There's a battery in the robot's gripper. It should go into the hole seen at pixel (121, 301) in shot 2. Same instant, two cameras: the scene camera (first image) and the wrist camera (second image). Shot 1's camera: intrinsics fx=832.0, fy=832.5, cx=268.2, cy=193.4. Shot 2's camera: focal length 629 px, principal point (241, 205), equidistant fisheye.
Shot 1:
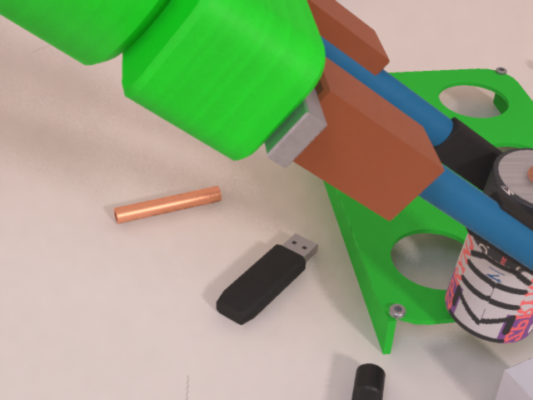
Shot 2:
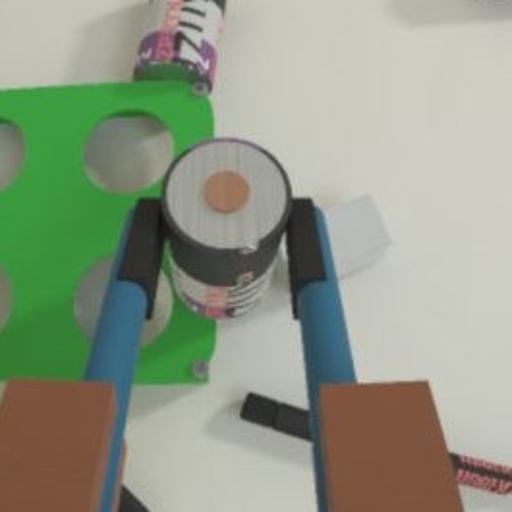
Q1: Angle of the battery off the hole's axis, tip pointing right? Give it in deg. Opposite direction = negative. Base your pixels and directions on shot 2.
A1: -3
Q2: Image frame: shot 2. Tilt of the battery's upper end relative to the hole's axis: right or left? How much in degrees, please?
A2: right, 3°
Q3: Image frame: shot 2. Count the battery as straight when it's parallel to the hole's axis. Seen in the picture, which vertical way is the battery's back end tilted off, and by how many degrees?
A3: Up, 4°
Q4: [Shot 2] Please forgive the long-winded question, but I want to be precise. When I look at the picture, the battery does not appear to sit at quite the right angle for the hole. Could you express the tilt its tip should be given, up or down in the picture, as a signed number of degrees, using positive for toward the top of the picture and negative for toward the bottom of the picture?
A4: +4°
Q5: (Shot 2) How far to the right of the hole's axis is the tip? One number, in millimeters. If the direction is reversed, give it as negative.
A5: 34.6
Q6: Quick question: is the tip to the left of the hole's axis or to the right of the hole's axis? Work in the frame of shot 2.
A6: right
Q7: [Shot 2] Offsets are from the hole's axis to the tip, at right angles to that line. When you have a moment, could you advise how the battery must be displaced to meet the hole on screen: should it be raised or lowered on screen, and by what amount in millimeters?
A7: Lowered, 9.2 mm
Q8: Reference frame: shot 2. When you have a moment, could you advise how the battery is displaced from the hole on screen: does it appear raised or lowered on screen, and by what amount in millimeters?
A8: Raised, 9.2 mm
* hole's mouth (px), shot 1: (435, 258)
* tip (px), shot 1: (489, 308)
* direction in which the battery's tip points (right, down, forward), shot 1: [-0.12, 0.76, 0.64]
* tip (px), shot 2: (220, 272)
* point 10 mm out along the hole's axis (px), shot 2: (115, 295)
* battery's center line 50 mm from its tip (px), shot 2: (225, 211)
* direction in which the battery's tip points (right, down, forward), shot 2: [-0.05, 0.42, 0.90]
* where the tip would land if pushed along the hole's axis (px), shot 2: (221, 276)
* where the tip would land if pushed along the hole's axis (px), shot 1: (486, 319)
